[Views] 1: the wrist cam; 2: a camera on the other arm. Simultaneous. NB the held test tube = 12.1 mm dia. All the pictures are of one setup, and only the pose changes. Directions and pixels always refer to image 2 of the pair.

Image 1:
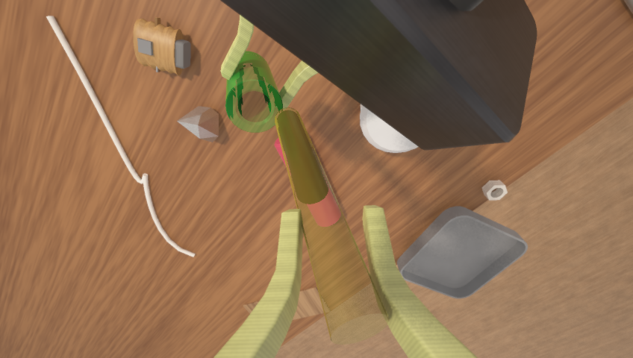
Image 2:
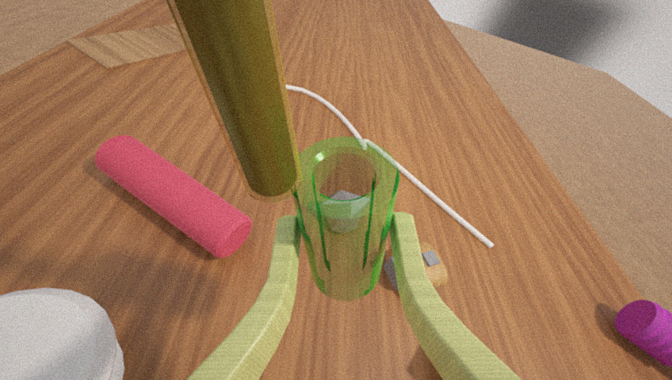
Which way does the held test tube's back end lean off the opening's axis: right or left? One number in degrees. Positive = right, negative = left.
0.5

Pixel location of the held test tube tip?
(274,182)

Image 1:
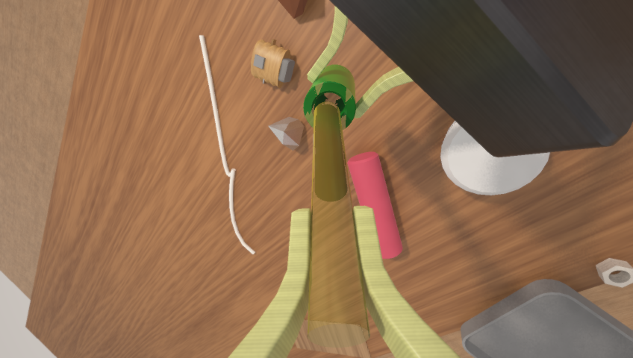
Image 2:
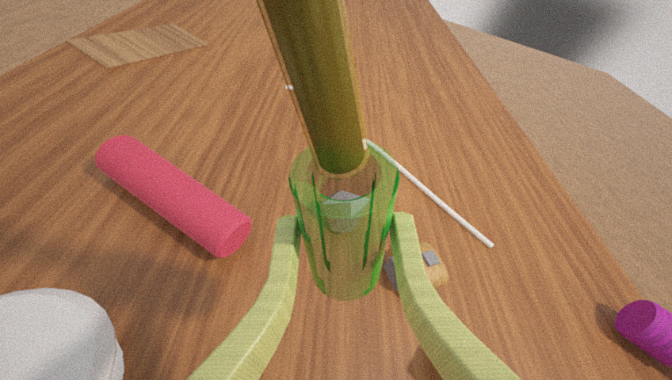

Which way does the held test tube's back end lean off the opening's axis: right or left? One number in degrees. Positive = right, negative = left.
-10.2

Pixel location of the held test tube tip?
(342,162)
